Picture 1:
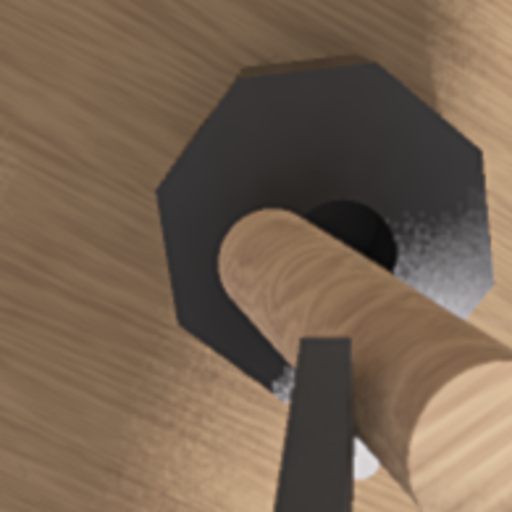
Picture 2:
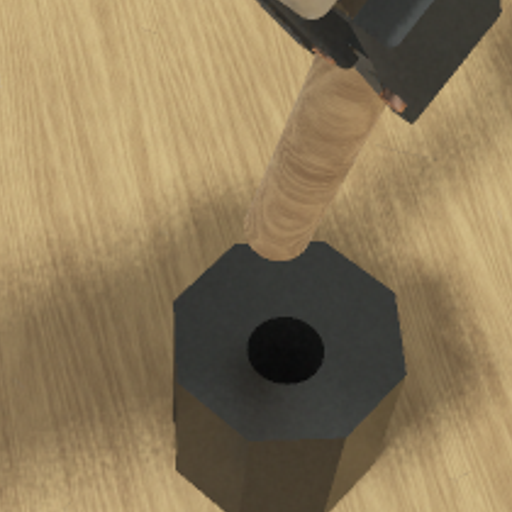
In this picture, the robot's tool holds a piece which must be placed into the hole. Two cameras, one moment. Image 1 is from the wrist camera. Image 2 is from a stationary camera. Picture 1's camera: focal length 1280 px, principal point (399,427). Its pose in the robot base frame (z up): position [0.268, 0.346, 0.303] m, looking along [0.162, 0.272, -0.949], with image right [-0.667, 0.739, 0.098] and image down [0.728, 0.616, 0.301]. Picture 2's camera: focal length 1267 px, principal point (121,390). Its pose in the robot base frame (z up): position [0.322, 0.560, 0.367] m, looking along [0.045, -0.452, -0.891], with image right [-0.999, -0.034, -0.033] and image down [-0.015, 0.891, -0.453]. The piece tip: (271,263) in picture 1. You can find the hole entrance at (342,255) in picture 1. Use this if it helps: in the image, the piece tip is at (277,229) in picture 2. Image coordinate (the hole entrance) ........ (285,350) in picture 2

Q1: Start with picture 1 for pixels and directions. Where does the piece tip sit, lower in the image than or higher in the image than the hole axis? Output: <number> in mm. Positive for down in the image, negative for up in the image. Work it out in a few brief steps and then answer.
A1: Leading end at (271,263), hole at (342,255)
Gap along the axis ≈ 39.3 mm
Pushed straight in, it lands at (271,227)
Its miss has a component of 29.6 px up in the image
Scale that way ≈ 5.06 px/mm
Offset = 29.6 / 5.06 = 5.8 mm
Final answer: -5.8

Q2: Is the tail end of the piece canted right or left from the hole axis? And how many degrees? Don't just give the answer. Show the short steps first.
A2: Leading end at (271,263)
50 mm back along its center line: (349,328)
If it were straight, that would be at (273,332)
The difference has a component of 76.0 px right
At about 7.62 px/mm, that's 76.0 / 7.62 = 10.0 mm
Its tail end leans asin(10.0 / 50) = 12° that way, so its leading end points left
Final answer: right, 12 degrees

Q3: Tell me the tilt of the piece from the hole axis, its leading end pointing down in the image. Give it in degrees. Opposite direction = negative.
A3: 0

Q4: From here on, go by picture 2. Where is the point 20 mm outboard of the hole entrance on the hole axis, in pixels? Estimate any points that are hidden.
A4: (291,314)

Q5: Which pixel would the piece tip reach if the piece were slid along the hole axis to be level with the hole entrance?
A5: (266,306)

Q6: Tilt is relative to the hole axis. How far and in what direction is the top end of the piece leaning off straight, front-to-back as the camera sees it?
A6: 7° toward the camera

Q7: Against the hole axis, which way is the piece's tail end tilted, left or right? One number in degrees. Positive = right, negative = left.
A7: 9

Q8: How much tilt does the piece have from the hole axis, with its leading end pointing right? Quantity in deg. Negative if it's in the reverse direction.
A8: -9
